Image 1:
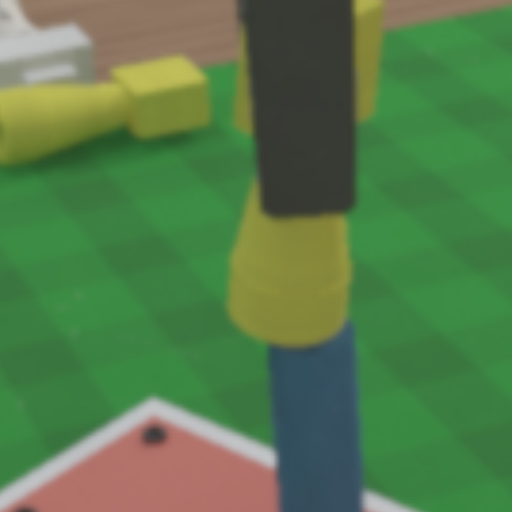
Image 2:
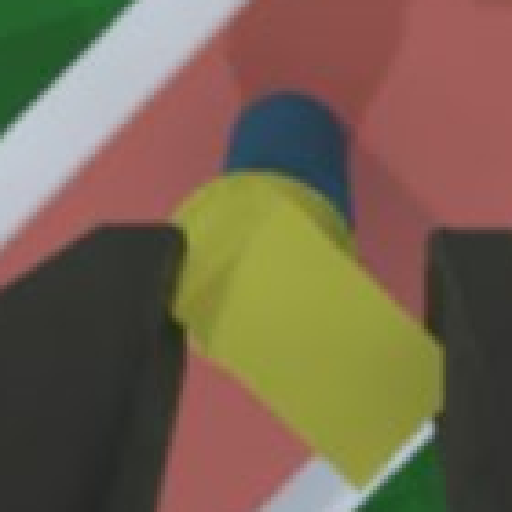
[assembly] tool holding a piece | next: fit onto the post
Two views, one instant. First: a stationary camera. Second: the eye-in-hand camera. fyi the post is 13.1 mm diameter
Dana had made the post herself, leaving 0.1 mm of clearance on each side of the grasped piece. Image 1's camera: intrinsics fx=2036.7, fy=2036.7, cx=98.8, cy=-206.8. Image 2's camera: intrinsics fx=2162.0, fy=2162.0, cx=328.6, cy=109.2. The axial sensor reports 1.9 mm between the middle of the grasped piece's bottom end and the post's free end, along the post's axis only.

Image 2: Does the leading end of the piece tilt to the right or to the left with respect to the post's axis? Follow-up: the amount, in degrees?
Left, 7 degrees
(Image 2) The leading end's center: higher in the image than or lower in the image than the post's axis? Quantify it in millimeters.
Lower, 3.2 mm
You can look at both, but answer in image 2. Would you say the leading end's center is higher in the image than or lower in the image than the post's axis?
Lower
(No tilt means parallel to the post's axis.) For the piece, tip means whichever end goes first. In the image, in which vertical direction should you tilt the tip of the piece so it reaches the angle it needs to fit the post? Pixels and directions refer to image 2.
Up
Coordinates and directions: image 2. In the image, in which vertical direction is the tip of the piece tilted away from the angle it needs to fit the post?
Down
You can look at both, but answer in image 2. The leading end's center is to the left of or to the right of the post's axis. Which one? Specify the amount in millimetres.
Left, 2.7 mm
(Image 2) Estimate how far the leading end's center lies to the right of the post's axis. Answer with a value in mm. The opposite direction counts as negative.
-2.7
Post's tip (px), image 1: [310, 330]
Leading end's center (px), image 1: [286, 311]
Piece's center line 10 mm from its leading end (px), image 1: [291, 254]
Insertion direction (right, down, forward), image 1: [0.08, 0.97, 0.23]
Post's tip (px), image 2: [283, 226]
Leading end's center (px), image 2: [253, 265]
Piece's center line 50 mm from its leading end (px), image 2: [323, 345]
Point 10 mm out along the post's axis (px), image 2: [281, 251]
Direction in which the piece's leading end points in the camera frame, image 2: [-0.13, -0.04, 0.99]
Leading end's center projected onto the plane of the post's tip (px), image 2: [254, 260]
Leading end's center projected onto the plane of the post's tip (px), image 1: [287, 323]
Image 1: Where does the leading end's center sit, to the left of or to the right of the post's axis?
Left
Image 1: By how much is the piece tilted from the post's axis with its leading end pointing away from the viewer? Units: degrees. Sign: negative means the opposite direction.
7
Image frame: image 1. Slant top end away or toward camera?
away
